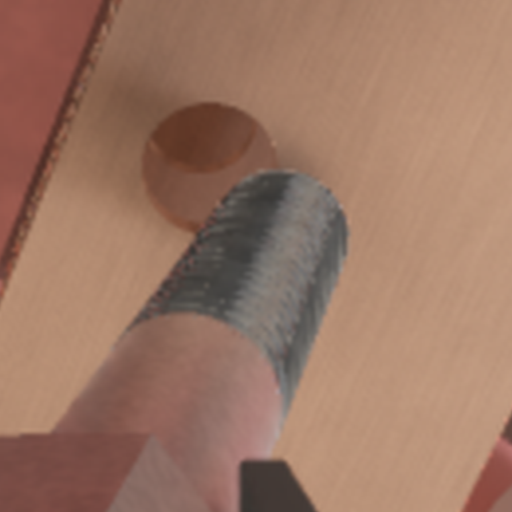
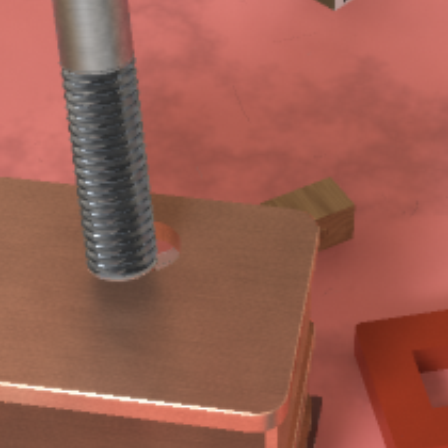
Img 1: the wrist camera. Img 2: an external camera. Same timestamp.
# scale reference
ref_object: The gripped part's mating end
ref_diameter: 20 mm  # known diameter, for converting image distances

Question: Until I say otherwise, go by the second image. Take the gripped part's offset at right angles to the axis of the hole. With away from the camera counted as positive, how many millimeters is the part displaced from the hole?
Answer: -11.6 mm
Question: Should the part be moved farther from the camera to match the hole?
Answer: Yes
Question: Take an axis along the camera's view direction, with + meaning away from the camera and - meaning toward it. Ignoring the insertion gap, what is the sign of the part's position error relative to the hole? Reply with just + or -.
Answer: -
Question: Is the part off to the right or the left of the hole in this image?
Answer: The left
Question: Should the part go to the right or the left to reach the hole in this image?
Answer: The right
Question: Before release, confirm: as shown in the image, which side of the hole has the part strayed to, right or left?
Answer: Left
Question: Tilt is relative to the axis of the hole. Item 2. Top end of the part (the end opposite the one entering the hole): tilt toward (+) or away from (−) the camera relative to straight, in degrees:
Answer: -13°
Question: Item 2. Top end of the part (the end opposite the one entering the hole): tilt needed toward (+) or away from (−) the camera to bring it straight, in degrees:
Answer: 13°
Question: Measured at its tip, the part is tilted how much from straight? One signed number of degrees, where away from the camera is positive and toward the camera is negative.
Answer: -13°
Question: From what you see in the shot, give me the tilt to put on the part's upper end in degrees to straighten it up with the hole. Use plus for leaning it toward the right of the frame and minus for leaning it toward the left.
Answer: 4°
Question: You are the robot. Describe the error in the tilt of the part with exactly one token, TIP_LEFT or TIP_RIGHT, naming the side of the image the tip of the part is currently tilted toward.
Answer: TIP_RIGHT
